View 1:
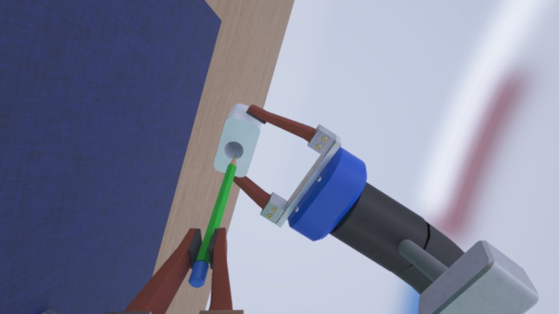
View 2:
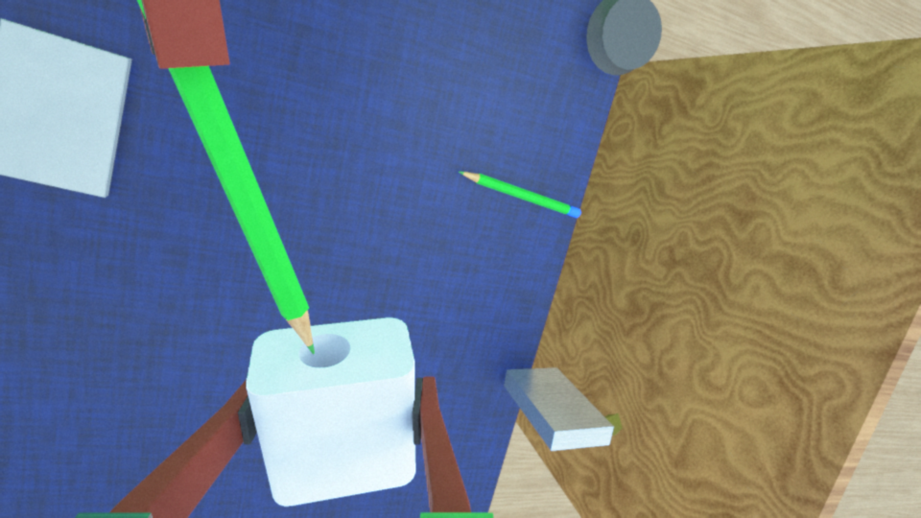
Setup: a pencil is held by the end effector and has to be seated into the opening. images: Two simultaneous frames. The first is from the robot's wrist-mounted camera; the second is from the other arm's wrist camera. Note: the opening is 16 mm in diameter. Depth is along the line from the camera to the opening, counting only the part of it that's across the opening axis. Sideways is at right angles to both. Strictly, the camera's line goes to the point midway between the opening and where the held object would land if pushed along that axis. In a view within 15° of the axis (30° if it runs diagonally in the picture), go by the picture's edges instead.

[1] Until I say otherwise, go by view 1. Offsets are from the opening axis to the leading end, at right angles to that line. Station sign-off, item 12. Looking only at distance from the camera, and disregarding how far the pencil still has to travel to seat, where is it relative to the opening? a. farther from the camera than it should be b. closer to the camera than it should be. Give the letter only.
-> a

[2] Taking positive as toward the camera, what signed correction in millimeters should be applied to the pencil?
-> +3.1 mm

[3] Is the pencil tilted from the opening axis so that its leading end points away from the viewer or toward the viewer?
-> Toward

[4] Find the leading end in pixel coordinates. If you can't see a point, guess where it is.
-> (235, 155)

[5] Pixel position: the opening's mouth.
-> (233, 150)

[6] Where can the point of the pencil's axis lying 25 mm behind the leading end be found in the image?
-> (230, 173)

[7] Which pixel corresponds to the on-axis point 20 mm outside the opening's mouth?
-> (230, 159)

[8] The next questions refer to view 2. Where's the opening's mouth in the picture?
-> (324, 350)

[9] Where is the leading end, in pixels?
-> (313, 353)

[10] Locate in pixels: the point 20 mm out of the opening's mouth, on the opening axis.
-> (318, 298)

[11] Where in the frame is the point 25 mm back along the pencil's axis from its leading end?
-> (286, 290)

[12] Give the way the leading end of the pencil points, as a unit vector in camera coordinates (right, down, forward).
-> [0.16, 0.83, 0.54]

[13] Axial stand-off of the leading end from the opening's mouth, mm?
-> 1.6 mm

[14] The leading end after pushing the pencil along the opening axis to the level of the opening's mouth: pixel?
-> (314, 357)

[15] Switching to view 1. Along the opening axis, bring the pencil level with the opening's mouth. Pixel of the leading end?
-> (235, 154)
